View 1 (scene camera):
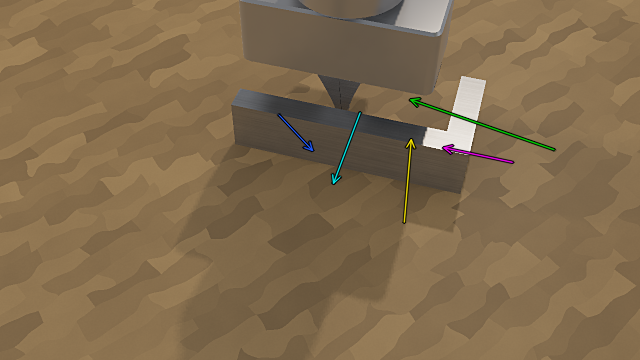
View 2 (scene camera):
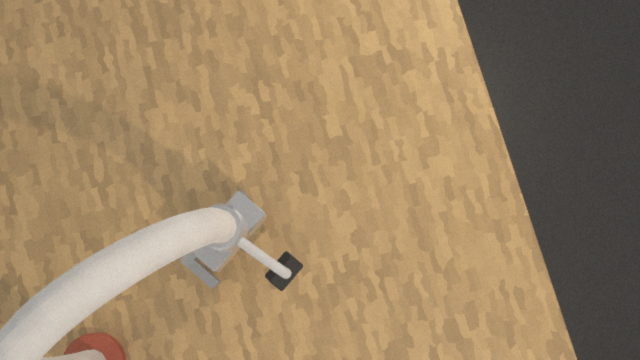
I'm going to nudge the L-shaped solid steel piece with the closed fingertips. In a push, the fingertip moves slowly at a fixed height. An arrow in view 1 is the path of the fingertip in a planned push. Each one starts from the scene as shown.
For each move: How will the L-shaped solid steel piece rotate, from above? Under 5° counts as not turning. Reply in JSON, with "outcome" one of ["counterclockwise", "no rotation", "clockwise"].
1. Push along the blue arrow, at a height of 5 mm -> {"outcome": "counterclockwise"}
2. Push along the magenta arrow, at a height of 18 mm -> {"outcome": "no rotation"}
